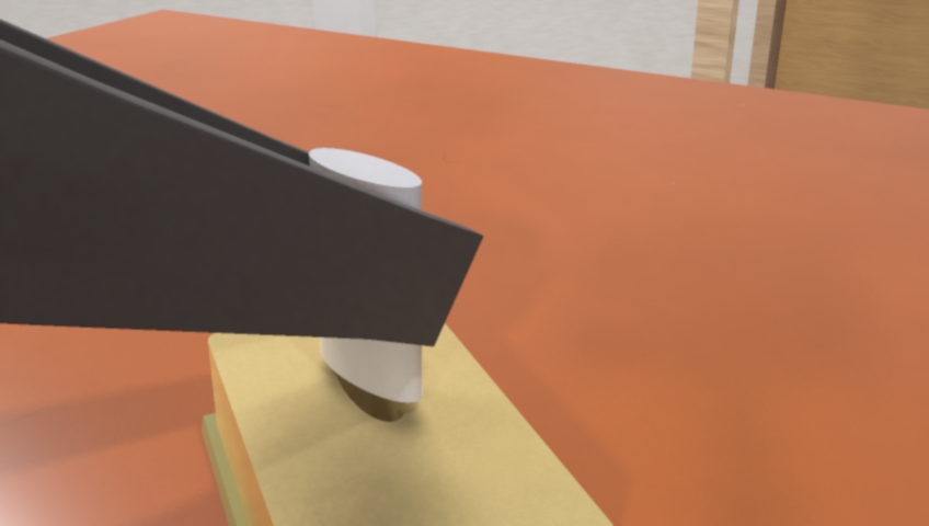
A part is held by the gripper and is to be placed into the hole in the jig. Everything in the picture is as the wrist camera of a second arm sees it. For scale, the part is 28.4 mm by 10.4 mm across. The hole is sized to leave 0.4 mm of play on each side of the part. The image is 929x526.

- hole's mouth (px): x=368, y=379
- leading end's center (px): x=369, y=371
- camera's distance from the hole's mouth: 17.2 cm
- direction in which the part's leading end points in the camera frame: [-0.02, 0.92, 0.40]
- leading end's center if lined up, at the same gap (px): x=368, y=367
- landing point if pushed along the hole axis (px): x=369, y=382
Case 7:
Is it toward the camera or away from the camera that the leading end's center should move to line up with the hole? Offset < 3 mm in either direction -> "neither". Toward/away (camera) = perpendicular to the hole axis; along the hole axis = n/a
neither
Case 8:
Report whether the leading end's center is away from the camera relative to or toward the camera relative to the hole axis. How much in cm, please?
toward, 0.12 cm
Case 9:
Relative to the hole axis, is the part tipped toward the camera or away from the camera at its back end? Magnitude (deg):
away, 3°
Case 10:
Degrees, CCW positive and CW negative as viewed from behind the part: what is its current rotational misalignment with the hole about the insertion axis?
20°
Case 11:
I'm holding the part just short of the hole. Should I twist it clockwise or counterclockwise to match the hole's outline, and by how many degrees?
Clockwise, 20 degrees.
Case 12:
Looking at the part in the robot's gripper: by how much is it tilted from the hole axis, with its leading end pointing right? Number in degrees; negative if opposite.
+1
